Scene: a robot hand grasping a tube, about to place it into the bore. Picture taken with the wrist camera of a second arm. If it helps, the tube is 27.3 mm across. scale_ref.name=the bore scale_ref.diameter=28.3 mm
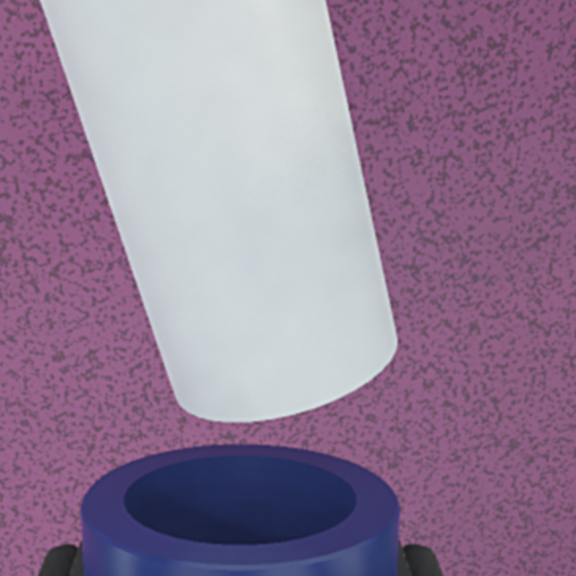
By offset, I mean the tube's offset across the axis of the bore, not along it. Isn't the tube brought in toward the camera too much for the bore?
No
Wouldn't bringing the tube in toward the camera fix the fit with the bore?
Yes
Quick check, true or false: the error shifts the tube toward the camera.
False
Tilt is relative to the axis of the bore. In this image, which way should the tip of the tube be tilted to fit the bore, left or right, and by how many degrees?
Left, 15 degrees
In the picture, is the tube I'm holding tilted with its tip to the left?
No
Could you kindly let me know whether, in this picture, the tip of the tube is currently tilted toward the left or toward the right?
The tip is tilted toward the right.
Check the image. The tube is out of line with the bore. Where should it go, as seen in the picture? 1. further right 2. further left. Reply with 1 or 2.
2
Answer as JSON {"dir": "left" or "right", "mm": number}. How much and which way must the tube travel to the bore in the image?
{"dir": "left", "mm": 5.3}
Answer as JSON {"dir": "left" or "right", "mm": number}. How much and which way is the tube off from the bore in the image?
{"dir": "right", "mm": 5.3}
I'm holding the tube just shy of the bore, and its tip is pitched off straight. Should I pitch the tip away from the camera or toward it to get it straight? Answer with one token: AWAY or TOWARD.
TOWARD
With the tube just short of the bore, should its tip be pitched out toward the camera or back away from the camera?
Out toward the camera
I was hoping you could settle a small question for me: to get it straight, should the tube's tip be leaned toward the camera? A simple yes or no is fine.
Yes
